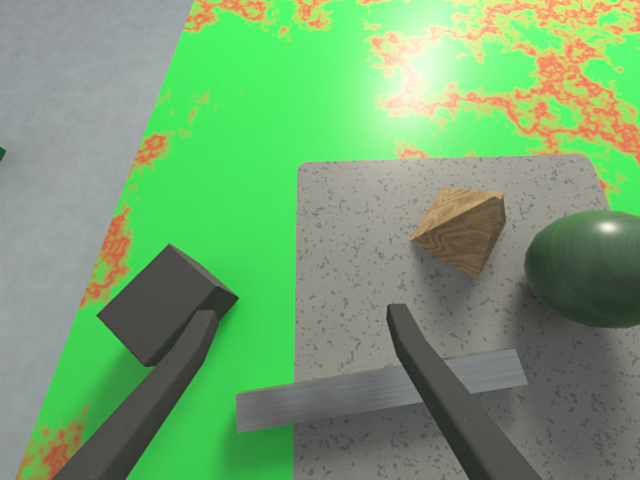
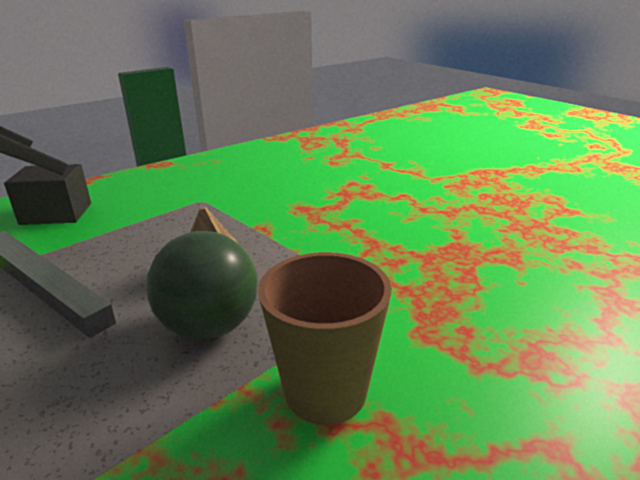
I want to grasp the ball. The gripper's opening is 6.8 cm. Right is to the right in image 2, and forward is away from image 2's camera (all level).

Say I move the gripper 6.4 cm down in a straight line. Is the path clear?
Yes
